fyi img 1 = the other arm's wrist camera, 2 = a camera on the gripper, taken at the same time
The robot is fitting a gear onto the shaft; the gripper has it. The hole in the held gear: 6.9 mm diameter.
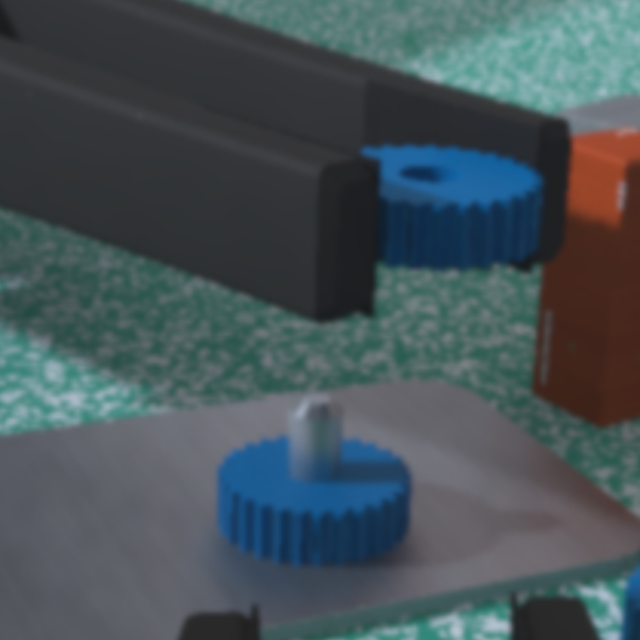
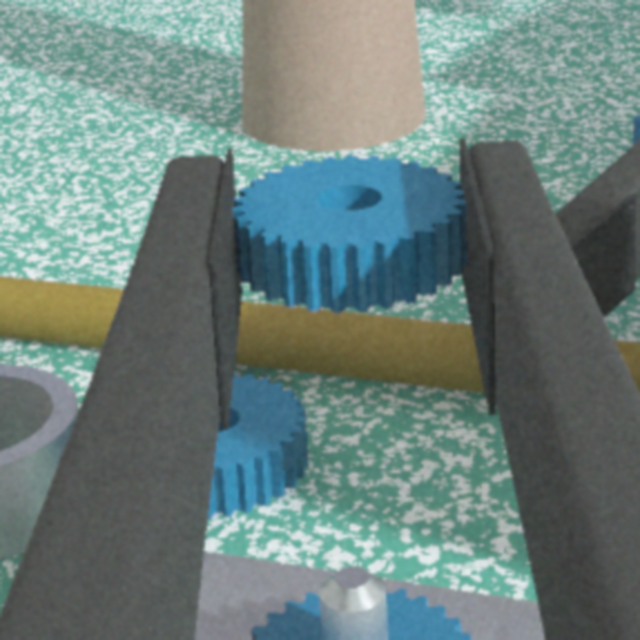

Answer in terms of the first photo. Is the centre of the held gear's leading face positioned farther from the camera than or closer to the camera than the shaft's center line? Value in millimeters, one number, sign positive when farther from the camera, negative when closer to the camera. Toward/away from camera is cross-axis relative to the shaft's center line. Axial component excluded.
-15
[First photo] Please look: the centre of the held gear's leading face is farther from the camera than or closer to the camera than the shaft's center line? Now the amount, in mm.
Closer, 15 mm
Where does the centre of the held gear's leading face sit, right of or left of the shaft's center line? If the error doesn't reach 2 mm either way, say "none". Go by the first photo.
Right
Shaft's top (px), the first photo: [316, 398]
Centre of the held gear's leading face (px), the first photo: [427, 236]
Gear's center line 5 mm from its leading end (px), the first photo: [429, 192]
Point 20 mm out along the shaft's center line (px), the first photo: [321, 242]
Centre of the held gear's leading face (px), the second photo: [352, 259]
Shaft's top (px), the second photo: [351, 577]
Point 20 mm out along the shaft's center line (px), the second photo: [343, 399]
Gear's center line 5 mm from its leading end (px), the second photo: [350, 216]
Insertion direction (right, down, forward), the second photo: [0.04, 0.96, 0.29]
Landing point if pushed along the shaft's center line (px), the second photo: [361, 469]
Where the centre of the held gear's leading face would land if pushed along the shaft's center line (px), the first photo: [416, 450]
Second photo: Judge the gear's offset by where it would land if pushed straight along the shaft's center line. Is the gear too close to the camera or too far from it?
Too far
